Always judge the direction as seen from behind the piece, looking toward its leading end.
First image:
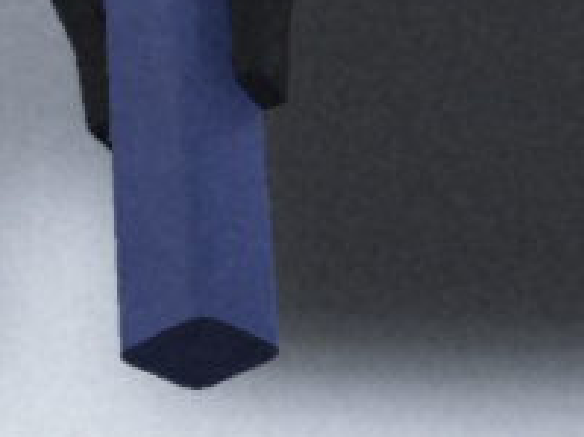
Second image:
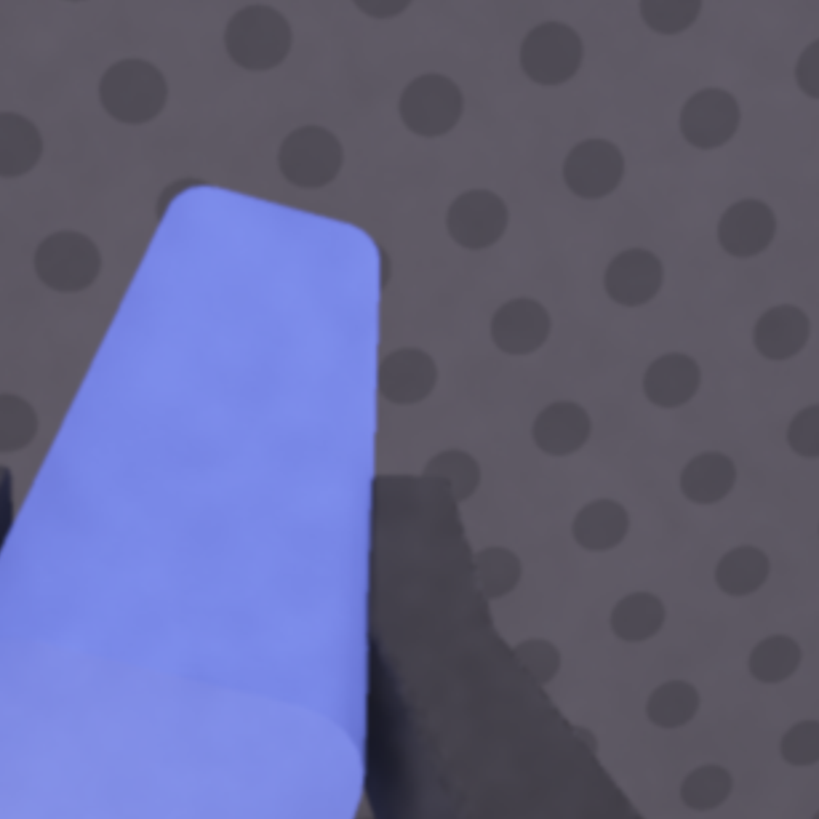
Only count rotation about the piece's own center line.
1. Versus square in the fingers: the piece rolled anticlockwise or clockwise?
clockwise
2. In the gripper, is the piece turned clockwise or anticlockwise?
clockwise
